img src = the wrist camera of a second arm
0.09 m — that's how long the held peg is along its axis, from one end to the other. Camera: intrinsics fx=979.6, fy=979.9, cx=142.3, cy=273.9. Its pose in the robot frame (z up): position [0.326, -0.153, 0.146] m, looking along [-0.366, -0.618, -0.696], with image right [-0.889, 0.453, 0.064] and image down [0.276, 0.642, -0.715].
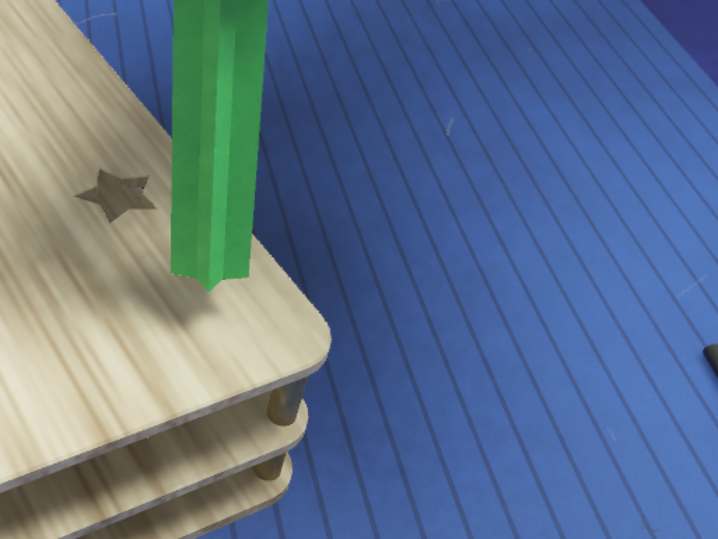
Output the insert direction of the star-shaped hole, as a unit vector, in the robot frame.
[0.00, 0.00, -1.00]
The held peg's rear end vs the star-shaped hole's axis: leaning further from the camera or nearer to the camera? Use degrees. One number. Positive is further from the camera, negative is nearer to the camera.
7
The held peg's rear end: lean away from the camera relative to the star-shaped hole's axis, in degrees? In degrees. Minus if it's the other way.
7
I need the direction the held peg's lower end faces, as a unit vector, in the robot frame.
[0.00, 0.15, -0.99]
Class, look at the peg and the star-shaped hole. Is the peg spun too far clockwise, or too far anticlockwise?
anticlockwise
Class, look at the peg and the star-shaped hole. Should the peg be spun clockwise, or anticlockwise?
clockwise
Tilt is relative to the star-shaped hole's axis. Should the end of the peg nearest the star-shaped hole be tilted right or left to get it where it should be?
left
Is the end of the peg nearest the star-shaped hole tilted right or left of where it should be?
right
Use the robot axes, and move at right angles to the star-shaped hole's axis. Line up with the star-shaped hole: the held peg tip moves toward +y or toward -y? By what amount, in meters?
-y, 0.0293 m
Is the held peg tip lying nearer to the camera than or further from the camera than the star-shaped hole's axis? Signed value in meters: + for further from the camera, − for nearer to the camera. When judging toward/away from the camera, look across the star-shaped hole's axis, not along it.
-0.0246
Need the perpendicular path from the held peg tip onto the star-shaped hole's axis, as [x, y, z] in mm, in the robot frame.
[0.6, -29.3, 0.0]
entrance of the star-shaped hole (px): [118, 193]
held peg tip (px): [209, 269]
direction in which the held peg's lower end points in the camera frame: [0.01, 0.80, 0.59]
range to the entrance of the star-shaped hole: 17.0 cm
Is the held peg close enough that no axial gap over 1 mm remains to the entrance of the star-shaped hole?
no
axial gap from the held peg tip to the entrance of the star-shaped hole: 0.0075 m
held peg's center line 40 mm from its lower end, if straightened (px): [246, 33]
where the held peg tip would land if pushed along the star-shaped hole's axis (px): [204, 304]
